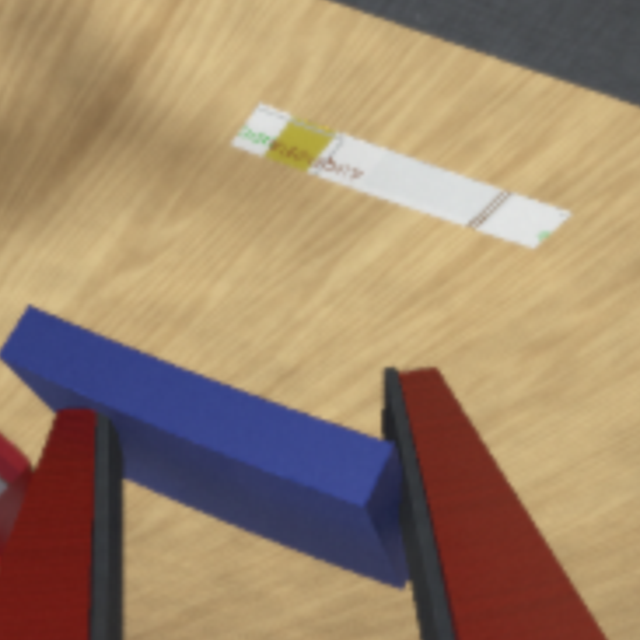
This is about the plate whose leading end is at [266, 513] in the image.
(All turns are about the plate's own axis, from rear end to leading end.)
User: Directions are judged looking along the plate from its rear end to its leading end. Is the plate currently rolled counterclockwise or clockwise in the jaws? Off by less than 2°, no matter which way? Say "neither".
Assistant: clockwise
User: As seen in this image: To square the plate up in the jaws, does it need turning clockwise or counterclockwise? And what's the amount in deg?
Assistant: 32° counterclockwise
